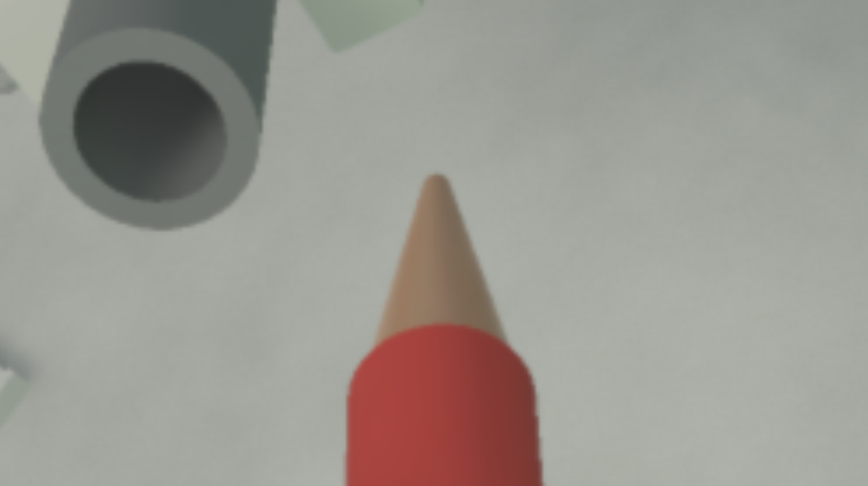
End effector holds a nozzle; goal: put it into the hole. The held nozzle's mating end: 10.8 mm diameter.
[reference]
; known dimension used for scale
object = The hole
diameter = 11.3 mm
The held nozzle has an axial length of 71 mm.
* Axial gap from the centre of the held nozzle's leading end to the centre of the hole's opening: 0 mm
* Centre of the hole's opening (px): (150, 133)
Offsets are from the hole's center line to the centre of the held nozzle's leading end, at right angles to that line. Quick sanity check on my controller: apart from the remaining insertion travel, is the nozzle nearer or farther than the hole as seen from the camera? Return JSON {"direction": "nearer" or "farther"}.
{"direction": "farther"}
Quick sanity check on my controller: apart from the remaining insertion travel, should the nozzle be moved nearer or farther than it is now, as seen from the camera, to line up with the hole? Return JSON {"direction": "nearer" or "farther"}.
{"direction": "nearer"}
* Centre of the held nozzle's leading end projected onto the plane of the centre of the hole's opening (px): (436, 185)
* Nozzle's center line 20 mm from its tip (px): (440, 349)
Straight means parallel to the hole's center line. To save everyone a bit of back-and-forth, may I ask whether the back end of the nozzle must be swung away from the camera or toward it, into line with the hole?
Toward
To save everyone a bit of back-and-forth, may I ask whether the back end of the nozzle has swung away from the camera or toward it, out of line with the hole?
Away
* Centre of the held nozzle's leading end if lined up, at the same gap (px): (149, 134)
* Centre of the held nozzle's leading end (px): (436, 186)
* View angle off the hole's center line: 30°
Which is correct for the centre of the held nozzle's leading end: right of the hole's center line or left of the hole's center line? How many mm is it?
21 mm right
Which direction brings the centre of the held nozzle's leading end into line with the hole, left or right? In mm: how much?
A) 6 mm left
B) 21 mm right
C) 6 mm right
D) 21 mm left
D
